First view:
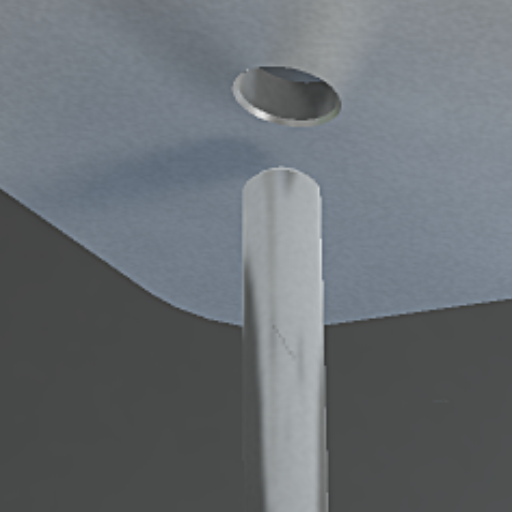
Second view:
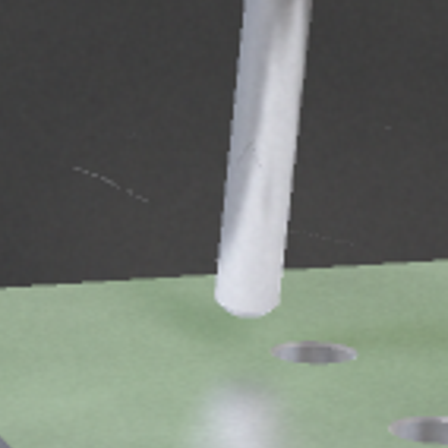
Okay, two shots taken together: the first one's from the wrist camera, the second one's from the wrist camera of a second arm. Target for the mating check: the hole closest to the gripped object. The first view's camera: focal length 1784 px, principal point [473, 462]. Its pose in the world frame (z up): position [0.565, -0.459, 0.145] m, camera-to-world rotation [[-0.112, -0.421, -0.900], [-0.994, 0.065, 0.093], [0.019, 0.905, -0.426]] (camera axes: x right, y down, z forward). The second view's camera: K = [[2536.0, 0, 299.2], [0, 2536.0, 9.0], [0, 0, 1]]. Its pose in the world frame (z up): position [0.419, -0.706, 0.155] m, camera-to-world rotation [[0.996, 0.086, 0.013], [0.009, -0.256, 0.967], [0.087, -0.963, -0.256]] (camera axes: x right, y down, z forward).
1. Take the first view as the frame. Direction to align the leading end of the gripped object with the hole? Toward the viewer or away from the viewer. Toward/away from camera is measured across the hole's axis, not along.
toward
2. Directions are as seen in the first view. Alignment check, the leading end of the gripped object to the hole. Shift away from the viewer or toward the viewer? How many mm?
toward, 8.3 mm
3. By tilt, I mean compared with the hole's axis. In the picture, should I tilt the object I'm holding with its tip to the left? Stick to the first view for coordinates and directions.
No
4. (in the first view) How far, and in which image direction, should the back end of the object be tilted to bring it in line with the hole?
8.8° to the left
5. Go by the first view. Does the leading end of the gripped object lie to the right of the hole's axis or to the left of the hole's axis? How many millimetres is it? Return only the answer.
right, 0.9 mm
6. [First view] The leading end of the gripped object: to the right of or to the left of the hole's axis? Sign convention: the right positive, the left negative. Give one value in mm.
0.9
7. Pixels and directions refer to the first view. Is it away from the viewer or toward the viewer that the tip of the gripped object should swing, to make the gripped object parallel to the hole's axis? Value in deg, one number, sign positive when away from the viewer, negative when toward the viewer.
-7.4
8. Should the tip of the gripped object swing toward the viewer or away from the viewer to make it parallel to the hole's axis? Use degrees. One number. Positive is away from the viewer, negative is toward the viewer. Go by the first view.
-7.4
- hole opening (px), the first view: [287, 97]
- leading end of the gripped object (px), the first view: [281, 182]
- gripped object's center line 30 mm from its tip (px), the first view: [285, 450]
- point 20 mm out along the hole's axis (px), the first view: [253, 282]
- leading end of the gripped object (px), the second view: [245, 308]
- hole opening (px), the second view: [314, 352]
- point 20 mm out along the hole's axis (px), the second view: [319, 184]
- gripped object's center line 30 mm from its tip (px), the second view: [271, 68]
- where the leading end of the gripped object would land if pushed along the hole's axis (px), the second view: [244, 347]
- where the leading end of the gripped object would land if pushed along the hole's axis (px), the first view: [288, 142]
